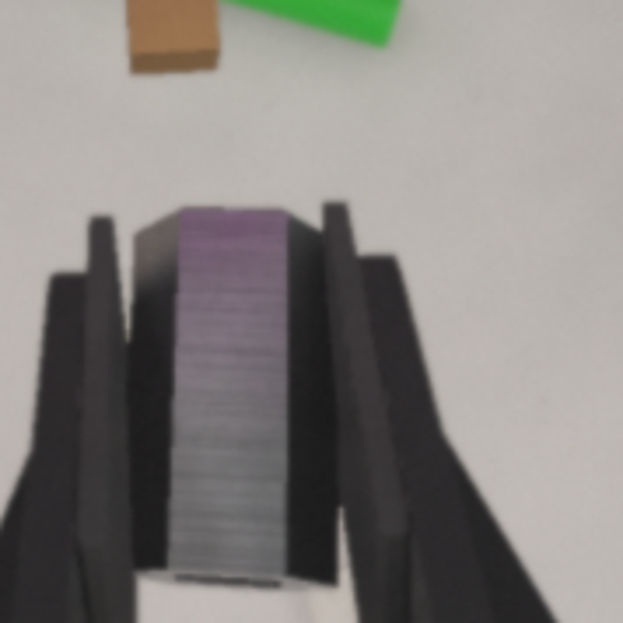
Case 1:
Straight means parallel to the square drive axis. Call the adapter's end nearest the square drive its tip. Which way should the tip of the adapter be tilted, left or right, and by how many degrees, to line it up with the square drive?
Left, 5 degrees
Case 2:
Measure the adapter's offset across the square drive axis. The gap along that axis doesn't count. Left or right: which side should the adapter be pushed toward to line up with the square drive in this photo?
left
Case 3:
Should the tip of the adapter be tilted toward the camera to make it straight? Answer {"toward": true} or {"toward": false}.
{"toward": true}
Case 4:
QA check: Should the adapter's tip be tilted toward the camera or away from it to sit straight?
The tip should be tilted 9° toward the camera.
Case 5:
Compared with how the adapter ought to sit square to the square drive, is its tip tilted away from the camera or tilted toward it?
Away from the camera
